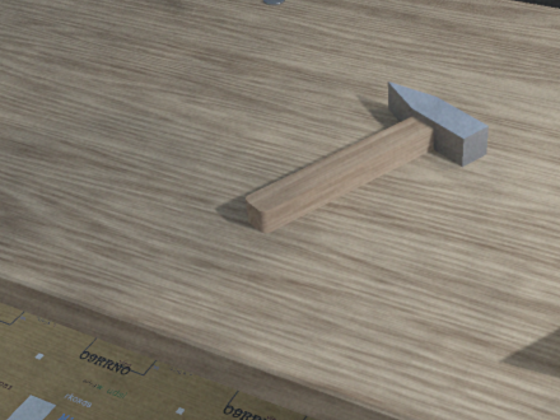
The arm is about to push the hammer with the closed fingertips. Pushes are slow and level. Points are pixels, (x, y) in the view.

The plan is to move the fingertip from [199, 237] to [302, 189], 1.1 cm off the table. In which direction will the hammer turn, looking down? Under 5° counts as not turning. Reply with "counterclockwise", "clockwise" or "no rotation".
no rotation
